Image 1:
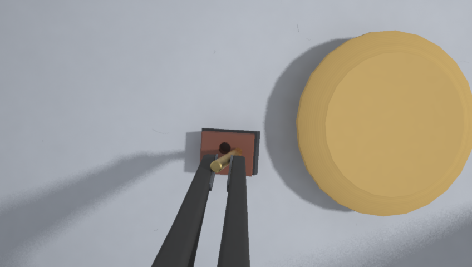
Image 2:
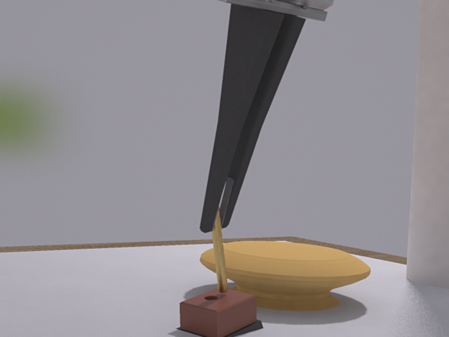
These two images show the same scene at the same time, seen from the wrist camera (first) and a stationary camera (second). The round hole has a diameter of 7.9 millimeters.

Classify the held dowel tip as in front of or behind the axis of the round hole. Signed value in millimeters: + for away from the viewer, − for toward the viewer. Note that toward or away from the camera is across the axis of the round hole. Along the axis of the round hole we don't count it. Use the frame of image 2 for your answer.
6.0
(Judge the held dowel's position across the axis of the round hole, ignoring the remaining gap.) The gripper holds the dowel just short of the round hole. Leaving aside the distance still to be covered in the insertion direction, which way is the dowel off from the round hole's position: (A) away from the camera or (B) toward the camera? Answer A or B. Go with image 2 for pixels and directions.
A
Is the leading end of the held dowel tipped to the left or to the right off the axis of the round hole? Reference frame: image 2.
right
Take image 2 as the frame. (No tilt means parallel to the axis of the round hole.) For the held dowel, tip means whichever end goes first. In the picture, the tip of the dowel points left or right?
right
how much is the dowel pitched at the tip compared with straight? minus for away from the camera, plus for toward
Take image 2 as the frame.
-6°
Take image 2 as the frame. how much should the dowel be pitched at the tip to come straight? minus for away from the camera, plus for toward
+6°
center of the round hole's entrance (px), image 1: (224, 148)
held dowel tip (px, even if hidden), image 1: (238, 151)
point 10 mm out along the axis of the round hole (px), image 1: (223, 150)
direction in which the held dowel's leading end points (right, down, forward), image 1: [0.17, -0.05, 0.98]
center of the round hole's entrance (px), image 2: (211, 297)
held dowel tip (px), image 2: (223, 291)
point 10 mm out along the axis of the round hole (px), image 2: (210, 280)
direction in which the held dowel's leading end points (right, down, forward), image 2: [0.10, 0.97, 0.21]
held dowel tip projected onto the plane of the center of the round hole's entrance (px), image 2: (223, 294)
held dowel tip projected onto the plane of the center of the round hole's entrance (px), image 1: (238, 151)
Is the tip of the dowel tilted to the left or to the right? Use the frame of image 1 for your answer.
The tip is tilted to the right.
